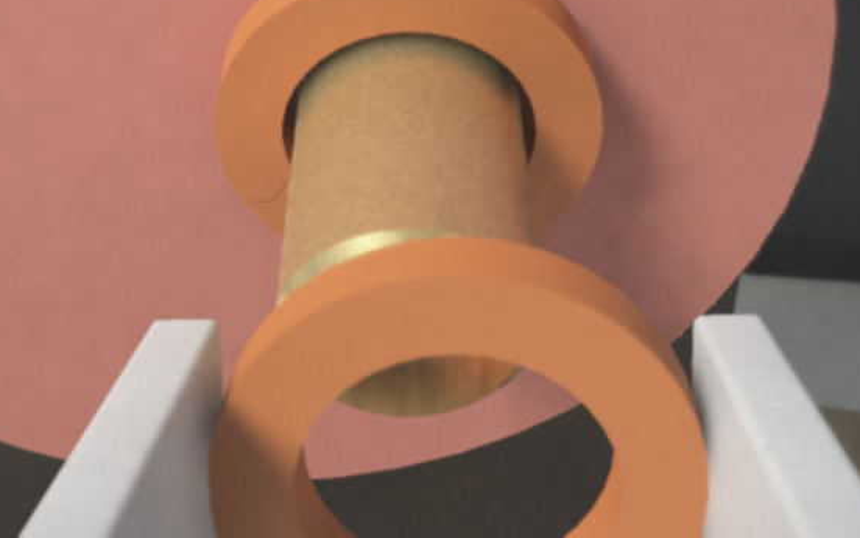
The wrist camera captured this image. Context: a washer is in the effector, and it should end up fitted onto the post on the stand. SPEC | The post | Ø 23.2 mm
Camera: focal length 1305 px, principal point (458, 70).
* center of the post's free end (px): (410, 344)
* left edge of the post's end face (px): (297, 347)
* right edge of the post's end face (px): (522, 341)
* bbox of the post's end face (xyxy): [297, 265, 521, 416]
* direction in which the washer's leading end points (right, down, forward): [0.02, -0.35, 0.94]
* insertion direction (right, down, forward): [-0.03, -0.60, 0.80]
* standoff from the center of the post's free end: 7 mm
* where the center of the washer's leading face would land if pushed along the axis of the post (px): (456, 382)
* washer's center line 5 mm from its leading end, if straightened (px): (460, 497)
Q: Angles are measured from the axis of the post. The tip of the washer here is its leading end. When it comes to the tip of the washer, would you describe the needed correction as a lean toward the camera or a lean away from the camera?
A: Toward
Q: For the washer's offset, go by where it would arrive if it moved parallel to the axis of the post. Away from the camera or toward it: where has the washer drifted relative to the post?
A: Away from it
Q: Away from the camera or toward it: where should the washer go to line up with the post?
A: Toward it
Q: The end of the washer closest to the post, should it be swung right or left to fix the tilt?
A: It should be swung left.
